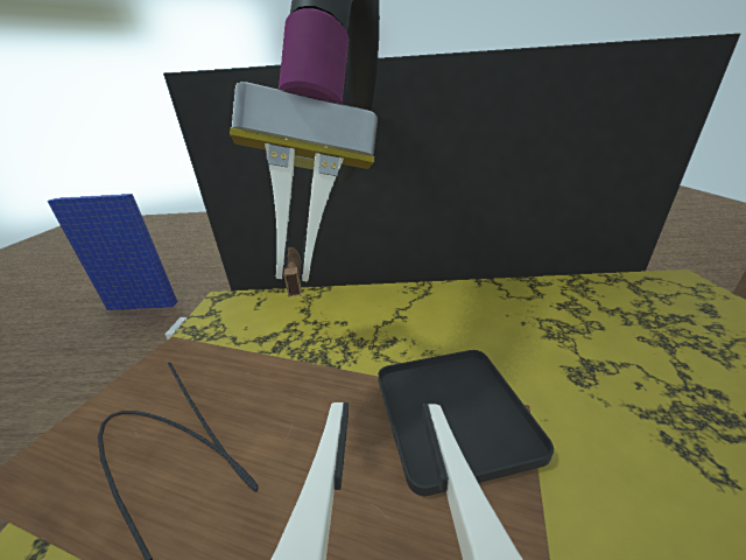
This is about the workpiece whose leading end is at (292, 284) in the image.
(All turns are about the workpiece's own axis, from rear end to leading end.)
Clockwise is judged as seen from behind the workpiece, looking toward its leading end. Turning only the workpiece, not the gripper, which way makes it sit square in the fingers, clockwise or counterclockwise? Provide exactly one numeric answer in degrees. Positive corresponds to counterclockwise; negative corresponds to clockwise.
+14.9

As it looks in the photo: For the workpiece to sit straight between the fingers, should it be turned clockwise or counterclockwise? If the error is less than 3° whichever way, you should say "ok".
clockwise

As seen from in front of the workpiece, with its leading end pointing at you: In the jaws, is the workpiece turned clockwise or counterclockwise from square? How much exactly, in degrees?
counterclockwise, 14.9°
